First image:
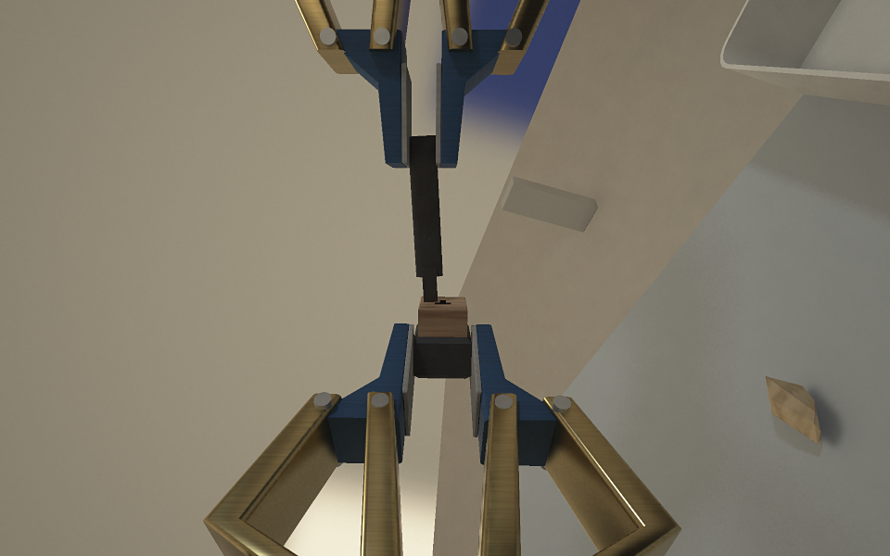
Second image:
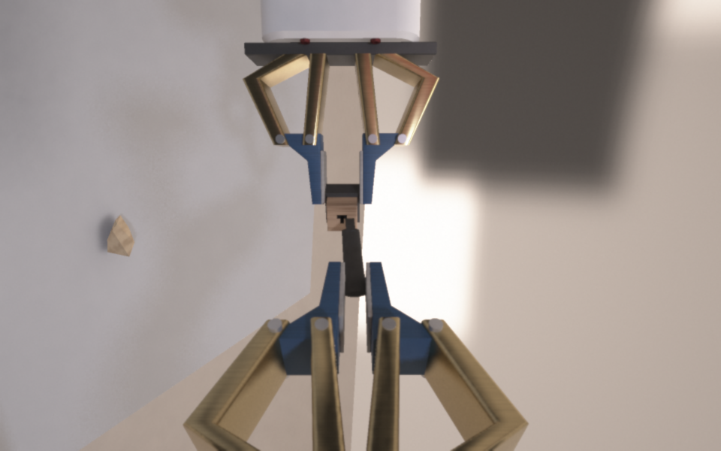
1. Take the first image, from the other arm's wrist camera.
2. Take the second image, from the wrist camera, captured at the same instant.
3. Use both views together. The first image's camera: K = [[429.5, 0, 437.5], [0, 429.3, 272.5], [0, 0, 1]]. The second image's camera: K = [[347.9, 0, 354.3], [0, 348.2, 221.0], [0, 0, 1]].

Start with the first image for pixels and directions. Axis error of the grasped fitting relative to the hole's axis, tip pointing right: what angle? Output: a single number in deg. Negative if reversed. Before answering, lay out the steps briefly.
Tip at (430, 300)
50 mm back along its center line: (422, 148)
If it were straight, that would be at (431, 148)
The difference has a component of 9.0 px left
At about 3.14 px/mm, that's 9.0 / 3.14 = 2.9 mm
Its rear end leans asin(2.9 / 50) = 3° that way, so its tip points right
Answer: 3

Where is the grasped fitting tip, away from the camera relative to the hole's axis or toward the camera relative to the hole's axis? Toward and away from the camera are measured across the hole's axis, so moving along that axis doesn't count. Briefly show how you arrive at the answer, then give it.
The first image: tip at (430, 300), hole at (442, 302)
The second image: tip at (349, 221), hole at (342, 219)
Let g be the gap along the axis, d the offset away from the first image's camera, and s the offset to the right in the first image
s ≈ -4.1 mm
In the first image it looks 0.7 mm out along the axis: 0.96 g + 0.26 d = 0.7
In the second image it looks 1.2 mm out along the axis: 0.54 g + 0.84 d + 0.07 s = 1.2
Solving: g = 0.3 mm, d = 1.6 mm
Answer: away

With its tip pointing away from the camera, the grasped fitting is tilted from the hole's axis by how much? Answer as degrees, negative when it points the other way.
0
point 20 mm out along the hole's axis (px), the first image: (443, 243)
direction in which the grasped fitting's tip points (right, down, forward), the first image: [0.05, 0.98, 0.20]
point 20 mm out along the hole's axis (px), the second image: (340, 241)
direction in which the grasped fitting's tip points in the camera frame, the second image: [-0.06, -0.54, 0.84]
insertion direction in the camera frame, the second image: [0.00, -0.55, 0.84]
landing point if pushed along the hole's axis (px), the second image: (349, 221)
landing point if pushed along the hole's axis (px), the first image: (430, 301)
